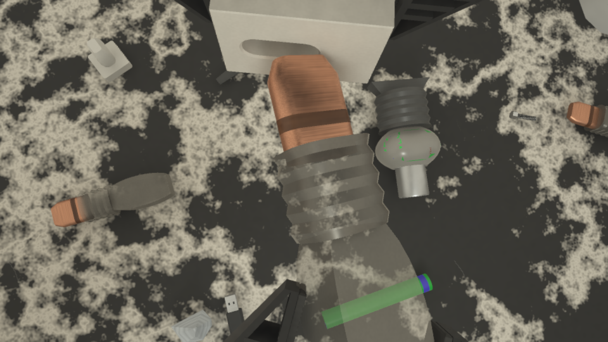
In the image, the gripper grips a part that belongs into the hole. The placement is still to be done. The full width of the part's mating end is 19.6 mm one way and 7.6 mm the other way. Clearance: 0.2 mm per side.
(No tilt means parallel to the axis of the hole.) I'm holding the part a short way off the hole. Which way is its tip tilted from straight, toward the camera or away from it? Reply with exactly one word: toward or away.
toward
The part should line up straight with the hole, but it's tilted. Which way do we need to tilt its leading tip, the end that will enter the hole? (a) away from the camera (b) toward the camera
a
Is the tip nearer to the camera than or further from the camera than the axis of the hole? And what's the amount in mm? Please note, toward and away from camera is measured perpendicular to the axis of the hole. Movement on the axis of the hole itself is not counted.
2 mm nearer
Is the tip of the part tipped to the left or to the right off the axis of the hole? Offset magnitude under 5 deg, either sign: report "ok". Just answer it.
left
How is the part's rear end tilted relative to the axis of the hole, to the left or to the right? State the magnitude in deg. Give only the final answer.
18 deg right
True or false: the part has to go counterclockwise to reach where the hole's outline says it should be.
True.
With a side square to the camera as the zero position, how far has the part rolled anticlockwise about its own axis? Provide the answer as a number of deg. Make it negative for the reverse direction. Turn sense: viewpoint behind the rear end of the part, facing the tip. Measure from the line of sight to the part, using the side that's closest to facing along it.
-33
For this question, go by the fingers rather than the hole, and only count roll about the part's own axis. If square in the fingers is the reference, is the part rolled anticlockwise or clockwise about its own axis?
clockwise
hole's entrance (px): (280, 51)
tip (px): (298, 59)
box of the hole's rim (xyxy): [241, 40, 318, 61]
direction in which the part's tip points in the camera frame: [-0.24, -0.97, 0.08]
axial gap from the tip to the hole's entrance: 3 mm
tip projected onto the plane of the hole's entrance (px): (299, 48)
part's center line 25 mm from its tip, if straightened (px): (291, 155)
